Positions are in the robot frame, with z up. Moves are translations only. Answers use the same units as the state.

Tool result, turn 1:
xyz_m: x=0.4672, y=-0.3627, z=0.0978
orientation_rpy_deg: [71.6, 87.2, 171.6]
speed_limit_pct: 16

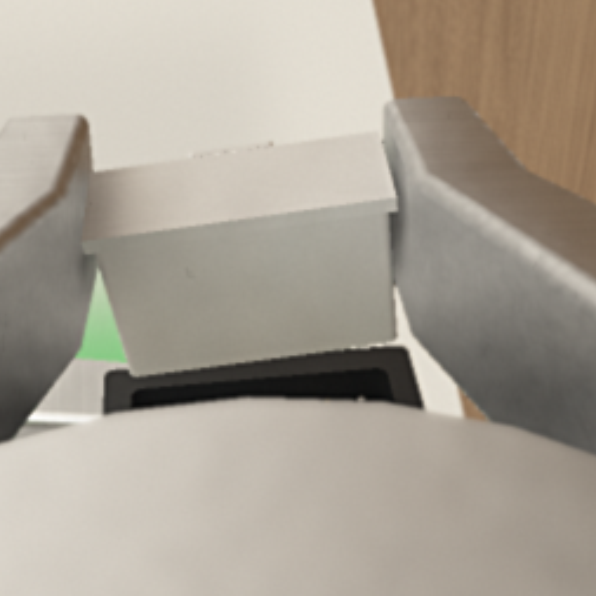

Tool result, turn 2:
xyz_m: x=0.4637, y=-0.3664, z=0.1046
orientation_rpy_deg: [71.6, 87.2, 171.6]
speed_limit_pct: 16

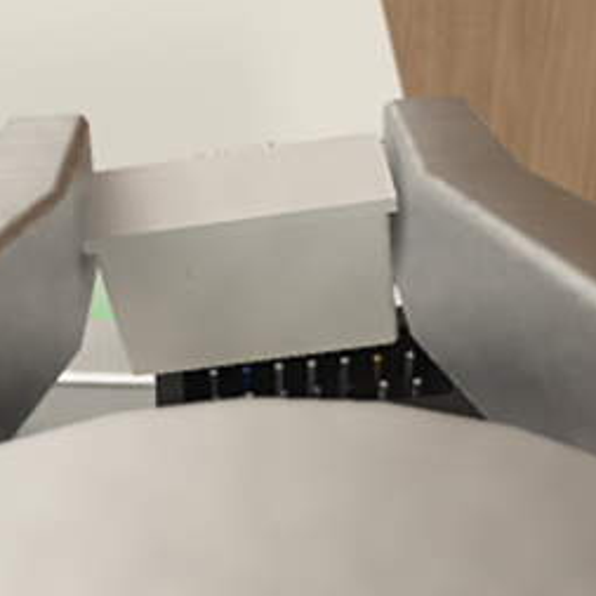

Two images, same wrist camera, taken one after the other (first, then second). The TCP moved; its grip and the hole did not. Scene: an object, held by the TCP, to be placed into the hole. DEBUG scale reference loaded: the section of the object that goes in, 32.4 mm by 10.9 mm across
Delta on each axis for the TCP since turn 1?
x=-0.0035, y=-0.0037, z=0.0068

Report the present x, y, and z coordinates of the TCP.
x=0.4637, y=-0.3664, z=0.1046

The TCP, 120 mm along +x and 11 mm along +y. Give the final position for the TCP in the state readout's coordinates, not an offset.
x=0.5837, y=-0.3554, z=0.1046
